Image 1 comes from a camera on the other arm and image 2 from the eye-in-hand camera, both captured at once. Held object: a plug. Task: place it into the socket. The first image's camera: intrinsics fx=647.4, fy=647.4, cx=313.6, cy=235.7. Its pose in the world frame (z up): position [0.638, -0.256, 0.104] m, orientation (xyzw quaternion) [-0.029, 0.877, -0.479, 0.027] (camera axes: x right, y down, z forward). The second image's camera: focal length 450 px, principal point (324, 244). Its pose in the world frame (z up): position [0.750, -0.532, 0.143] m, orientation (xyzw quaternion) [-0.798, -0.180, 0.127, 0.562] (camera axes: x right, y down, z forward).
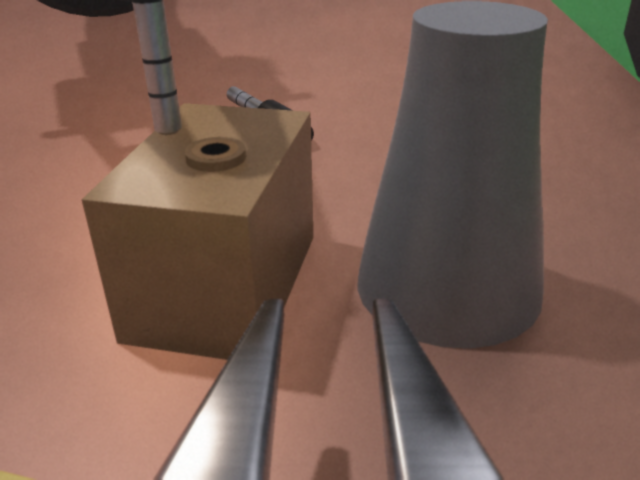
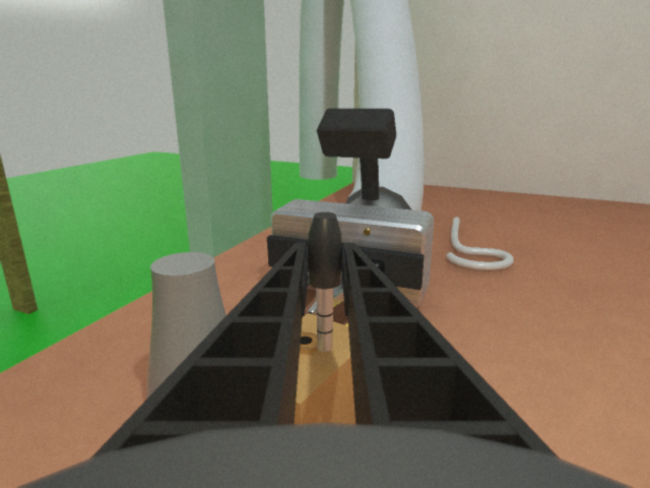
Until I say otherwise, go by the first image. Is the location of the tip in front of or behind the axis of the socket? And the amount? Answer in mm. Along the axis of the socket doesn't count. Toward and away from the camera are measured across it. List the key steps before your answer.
The first image: tip at (168, 131), socket at (215, 149)
The second image: tip at (324, 348), socket at (304, 340)
Let g be the gap along the axis, d the offset away from the first image's camera, and s the offset to the right in the first image
s ≈ -9.8 mm
In the first image it looks 4.9 mm out along the axis: 0.91 g + 0.42 d + 0.02 s = 4.9
In the second image it looks -3.6 mm out along the axis: 0.85 g - 0.51 d + 0.11 s = -3.6
Solving: g = 1.9 mm, d = 8.1 mm
Answer: Behind, 8.1 mm
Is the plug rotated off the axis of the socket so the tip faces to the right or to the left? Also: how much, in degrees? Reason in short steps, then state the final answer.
Tip at (168, 131)
20 mm back along its center line: (154, 44)
If it were straight, that would be at (155, 45)
The difference has a component of 0.8 px to the left
At about 4.74 px/mm, that's 0.8 / 4.74 = 0.2 mm
Its upper end leans asin(0.2 / 20) = 1° that way, so its tip points to the right
Answer: Right, 1°
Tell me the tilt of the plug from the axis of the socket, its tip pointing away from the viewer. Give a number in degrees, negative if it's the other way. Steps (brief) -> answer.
If it were straight, the plug would be seen about 67° from end-on
It's seen about 70° from end-on
Its upper end leans 70 - 67 = 3° away from the viewer, so its tip points toward the viewer
Answer: -3
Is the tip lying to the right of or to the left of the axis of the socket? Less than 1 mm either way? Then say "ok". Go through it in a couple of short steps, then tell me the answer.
Tip at (168, 131), socket at (215, 149)
Gap along the axis ≈ 1.9 mm
Pushed straight in, it lands at (170, 139)
Its miss has a component of 43.4 px to the left
Scale that way ≈ 4.42 px/mm
Offset = 43.4 / 4.42 = 9.8 mm
Answer: Left
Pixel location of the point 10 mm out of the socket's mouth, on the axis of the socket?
(210, 107)
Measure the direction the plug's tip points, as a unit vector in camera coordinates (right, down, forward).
[0.04, 0.86, 0.51]
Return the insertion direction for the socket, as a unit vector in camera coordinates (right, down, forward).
[0.02, 0.84, 0.54]
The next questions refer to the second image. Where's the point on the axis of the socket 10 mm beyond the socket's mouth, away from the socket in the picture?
(304, 319)
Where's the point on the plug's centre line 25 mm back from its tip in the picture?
(324, 293)
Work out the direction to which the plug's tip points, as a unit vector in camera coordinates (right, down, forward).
[0.00, 0.93, 0.38]
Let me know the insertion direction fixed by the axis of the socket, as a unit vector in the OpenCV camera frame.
[0.00, 0.94, 0.34]
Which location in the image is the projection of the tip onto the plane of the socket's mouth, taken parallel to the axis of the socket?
(324, 353)
